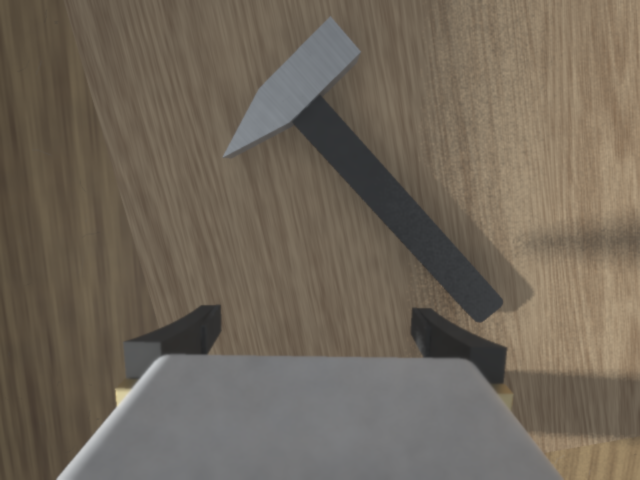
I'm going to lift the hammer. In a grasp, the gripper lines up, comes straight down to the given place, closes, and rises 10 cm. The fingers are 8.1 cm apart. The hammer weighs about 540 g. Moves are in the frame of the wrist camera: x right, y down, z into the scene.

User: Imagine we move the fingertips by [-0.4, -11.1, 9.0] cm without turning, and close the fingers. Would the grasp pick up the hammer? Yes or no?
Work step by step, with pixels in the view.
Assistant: Open fingertips: [249, 120] and [373, 122]
Their height above the table: 1.6 cm
Way in: a finger hits the hammer at [244, 127].
Answer: No

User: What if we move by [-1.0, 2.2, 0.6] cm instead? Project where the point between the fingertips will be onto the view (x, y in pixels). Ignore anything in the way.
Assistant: [294, 365]

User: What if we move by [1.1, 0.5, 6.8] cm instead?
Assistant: [336, 305]

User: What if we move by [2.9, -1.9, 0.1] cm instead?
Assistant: [383, 273]

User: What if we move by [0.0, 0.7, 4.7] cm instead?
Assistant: [317, 315]

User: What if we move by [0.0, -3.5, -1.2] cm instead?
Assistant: [316, 236]

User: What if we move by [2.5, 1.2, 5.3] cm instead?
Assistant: [361, 322]

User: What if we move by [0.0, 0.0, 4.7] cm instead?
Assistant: [317, 301]

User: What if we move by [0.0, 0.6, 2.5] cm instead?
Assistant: [316, 320]
